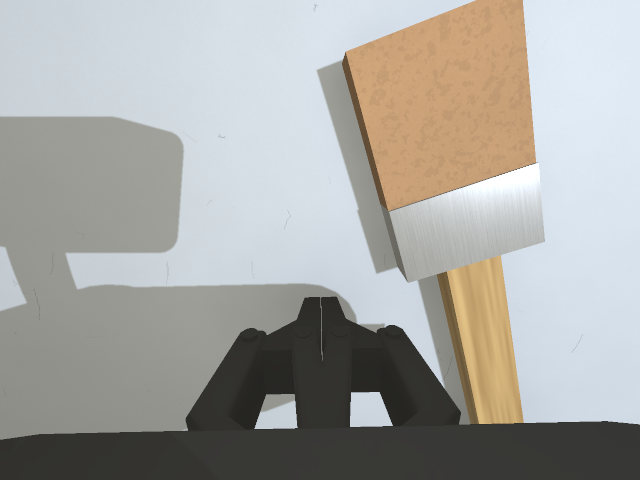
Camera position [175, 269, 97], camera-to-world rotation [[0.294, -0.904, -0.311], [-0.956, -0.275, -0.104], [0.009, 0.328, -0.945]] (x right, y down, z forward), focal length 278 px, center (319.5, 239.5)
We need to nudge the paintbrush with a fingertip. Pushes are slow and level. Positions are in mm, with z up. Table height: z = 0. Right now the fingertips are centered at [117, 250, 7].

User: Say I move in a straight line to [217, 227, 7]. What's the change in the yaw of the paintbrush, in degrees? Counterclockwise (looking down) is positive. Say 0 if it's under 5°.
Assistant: -25

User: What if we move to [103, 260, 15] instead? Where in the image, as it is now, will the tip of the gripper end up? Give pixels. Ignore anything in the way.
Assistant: [283, 352]

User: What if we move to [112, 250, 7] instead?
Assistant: [317, 325]
